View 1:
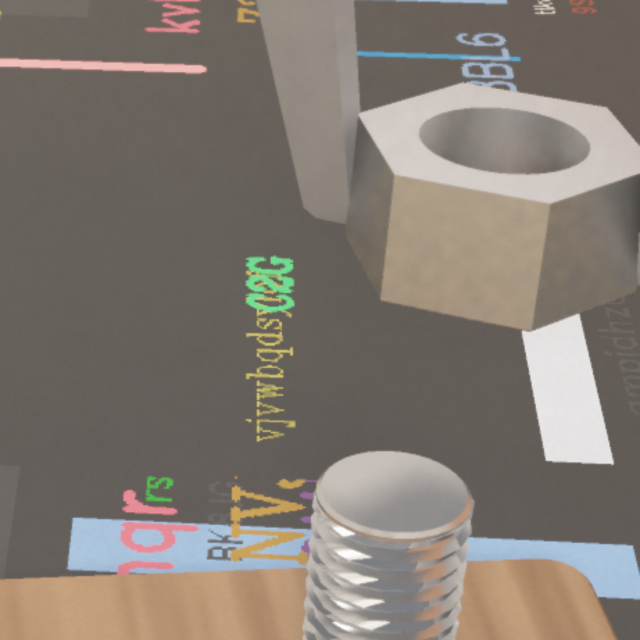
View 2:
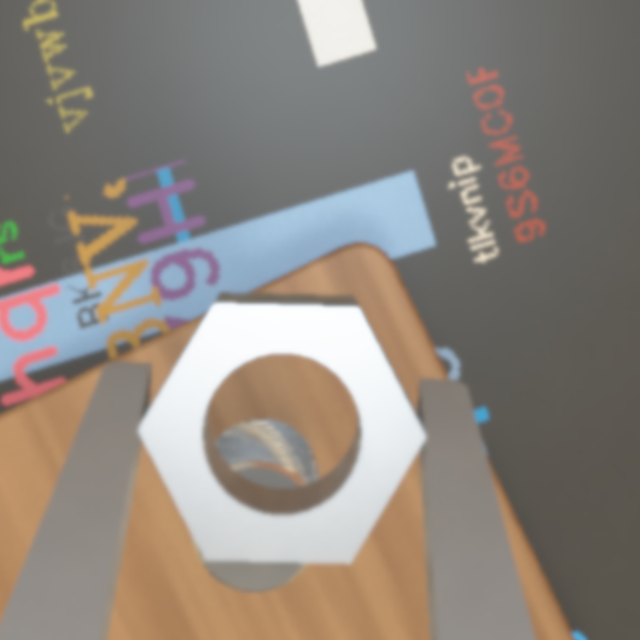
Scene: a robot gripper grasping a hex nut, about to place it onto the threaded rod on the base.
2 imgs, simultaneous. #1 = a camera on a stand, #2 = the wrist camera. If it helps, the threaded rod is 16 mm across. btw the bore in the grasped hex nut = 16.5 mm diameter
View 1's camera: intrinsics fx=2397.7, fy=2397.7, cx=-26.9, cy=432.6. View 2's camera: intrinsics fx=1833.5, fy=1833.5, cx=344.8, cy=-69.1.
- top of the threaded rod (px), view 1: (394, 490)
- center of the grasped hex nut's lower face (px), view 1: (487, 265)
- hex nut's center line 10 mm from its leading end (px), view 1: (499, 173)
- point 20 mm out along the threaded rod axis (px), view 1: (412, 315)
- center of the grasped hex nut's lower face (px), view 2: (283, 411)
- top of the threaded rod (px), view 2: (255, 528)
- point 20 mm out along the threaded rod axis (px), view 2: (249, 578)
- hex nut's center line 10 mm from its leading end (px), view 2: (282, 427)
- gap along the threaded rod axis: 17.4 mm
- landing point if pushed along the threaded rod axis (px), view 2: (285, 380)
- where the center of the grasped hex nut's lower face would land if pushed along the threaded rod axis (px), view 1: (468, 412)

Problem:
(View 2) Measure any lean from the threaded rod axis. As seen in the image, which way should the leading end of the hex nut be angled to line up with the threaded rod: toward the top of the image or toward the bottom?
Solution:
top

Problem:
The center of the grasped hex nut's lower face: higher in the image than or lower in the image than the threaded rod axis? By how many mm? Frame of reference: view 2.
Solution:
17.3 mm higher

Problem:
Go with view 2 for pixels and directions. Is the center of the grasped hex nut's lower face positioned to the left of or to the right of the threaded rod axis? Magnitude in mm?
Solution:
3.6 mm right

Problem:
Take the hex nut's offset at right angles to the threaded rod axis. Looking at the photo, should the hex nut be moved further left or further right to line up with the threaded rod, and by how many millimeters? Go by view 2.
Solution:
Further left, 3.6 mm
